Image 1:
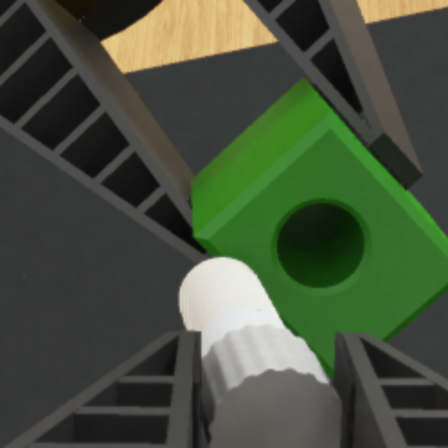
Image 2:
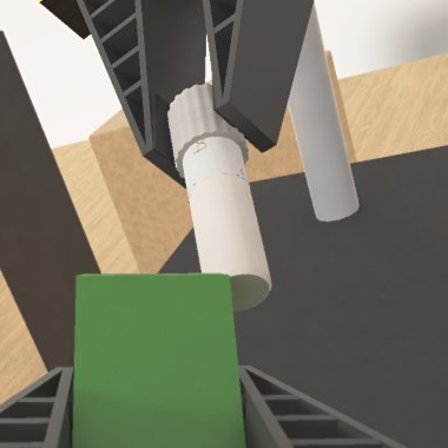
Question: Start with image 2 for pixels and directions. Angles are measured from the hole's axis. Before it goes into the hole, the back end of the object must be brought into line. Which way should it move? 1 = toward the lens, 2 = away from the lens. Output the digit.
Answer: 1
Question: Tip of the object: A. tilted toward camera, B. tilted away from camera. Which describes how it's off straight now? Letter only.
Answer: A
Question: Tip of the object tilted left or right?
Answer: Right
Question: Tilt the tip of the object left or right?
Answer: Left
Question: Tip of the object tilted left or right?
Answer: Right
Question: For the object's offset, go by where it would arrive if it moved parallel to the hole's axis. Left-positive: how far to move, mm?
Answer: 16.1 mm
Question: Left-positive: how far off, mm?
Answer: -16.1 mm
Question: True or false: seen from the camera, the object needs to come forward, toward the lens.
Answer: False
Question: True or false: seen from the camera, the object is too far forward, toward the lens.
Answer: True
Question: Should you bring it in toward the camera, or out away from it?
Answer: Out away from it
